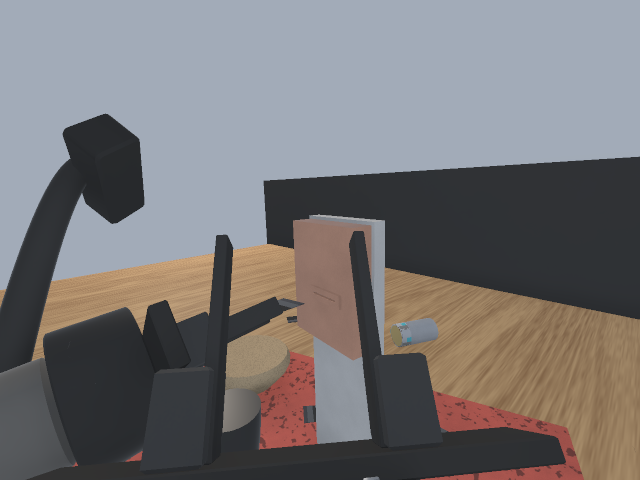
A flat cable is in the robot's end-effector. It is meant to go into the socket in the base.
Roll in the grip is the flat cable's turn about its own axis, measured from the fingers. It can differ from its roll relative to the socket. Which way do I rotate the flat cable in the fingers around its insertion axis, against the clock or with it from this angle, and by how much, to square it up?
Against the clock, 27°
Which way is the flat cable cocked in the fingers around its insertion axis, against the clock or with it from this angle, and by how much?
With the clock, 27°
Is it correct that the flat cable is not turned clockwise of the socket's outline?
Yes
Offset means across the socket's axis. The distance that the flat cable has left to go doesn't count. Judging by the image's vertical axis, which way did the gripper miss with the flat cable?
Up
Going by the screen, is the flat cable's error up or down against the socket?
The error is up on the screen.
